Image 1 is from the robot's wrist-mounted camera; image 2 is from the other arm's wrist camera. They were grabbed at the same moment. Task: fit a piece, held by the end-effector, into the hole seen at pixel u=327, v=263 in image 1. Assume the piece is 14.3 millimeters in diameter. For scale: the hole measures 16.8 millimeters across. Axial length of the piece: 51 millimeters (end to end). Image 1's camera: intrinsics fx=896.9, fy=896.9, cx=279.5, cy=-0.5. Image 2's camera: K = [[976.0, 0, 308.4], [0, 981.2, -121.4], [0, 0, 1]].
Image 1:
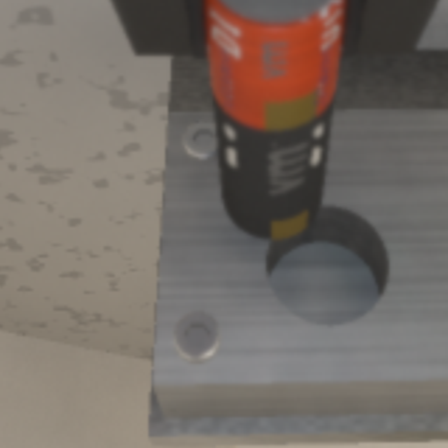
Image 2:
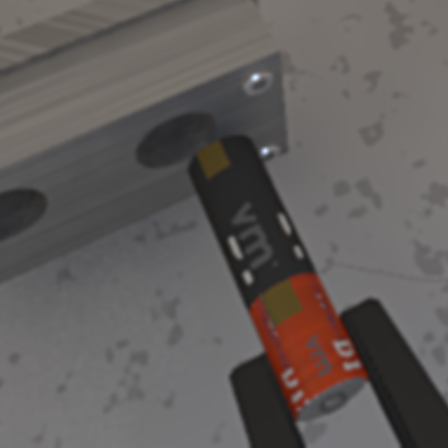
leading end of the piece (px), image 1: [272, 192]
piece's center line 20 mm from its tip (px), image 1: [273, 122]
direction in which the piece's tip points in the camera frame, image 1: [-0.01, 0.60, 0.80]
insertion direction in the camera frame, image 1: [-0.01, 0.60, 0.80]
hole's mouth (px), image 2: [176, 140]
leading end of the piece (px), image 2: [220, 156]
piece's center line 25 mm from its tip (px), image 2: [271, 267]
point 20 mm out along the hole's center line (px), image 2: [215, 231]
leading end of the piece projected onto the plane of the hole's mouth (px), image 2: [217, 149]
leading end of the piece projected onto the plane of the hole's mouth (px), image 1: [272, 197]
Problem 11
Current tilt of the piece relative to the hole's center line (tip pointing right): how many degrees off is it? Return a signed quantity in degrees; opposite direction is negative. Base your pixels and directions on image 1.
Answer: 0
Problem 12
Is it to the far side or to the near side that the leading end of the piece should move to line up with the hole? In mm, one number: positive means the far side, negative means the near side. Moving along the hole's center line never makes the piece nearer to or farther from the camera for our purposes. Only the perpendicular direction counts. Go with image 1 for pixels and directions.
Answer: -8.9
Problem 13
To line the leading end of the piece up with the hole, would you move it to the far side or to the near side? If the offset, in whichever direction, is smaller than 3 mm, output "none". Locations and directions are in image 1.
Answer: near side
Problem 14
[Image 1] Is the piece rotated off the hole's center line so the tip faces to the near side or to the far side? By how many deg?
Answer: 0°
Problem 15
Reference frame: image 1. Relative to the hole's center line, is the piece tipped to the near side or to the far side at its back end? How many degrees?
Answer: 0°
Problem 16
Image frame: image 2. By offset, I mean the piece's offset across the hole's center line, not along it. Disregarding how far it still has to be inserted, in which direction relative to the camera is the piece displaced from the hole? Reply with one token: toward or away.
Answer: away
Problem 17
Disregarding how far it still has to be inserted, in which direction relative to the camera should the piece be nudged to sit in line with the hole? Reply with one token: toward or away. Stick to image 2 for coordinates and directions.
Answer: toward
